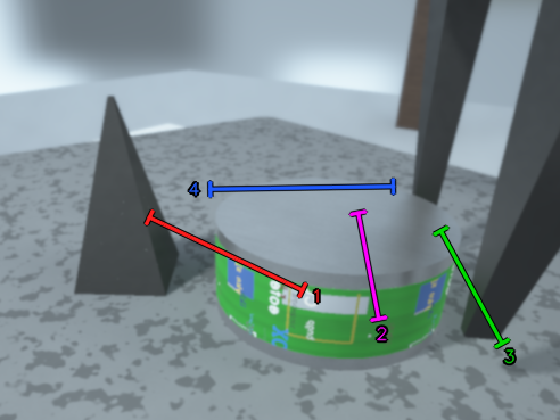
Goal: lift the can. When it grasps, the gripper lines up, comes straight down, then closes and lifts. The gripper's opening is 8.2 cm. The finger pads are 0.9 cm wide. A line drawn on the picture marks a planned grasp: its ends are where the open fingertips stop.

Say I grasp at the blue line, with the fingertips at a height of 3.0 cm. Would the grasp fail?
Yes
